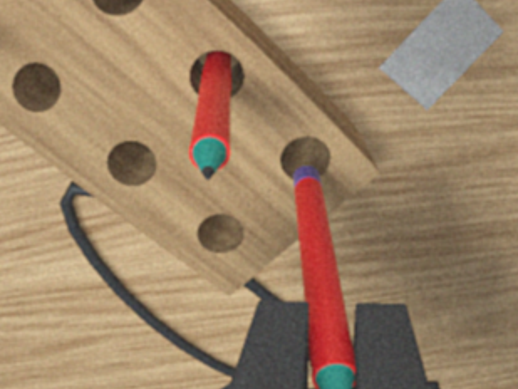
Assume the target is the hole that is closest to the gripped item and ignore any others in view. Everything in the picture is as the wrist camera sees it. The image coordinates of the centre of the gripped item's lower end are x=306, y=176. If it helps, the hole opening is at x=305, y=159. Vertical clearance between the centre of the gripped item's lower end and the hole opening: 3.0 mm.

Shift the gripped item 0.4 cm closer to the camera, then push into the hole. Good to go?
No. Swing the gripped item's rear end 3° right and 4° farther from the camera, pivoting on its leading end. Then make that move, and push it straight in.
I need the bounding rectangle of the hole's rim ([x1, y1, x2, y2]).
[280, 136, 330, 181]
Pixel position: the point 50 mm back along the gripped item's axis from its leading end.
x=320, y=276
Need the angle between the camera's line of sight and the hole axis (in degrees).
26°
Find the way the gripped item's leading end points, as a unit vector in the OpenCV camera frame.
[-0.07, -0.57, 0.82]
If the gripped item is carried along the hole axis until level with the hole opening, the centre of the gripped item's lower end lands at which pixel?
x=305, y=171
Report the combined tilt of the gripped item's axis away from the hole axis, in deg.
5°
